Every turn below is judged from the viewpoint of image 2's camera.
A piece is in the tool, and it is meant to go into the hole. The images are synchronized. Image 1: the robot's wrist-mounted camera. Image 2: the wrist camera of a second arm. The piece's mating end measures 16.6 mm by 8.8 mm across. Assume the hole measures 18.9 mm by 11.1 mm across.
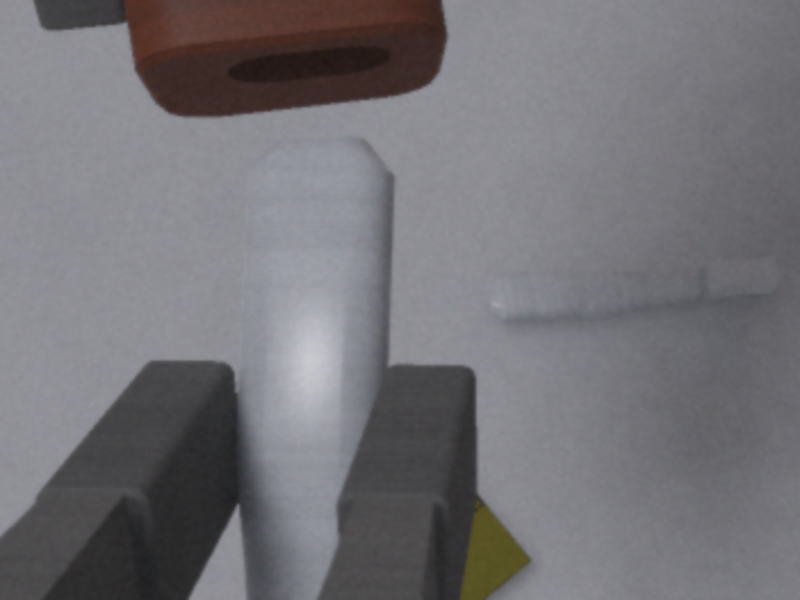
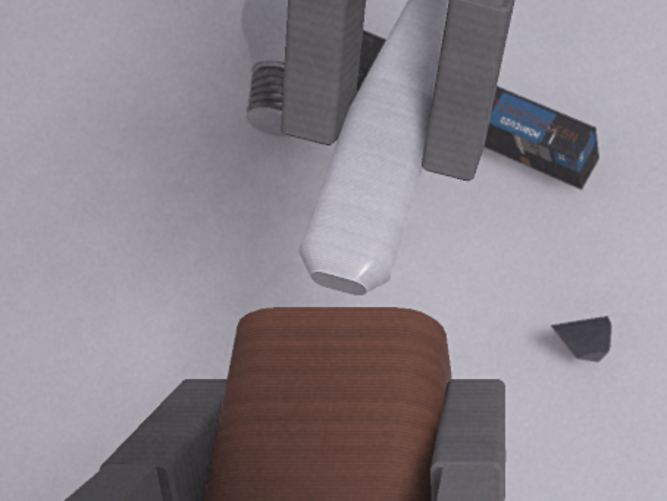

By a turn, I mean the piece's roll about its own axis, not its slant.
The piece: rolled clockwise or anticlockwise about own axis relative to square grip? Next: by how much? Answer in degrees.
clockwise, 3.3°
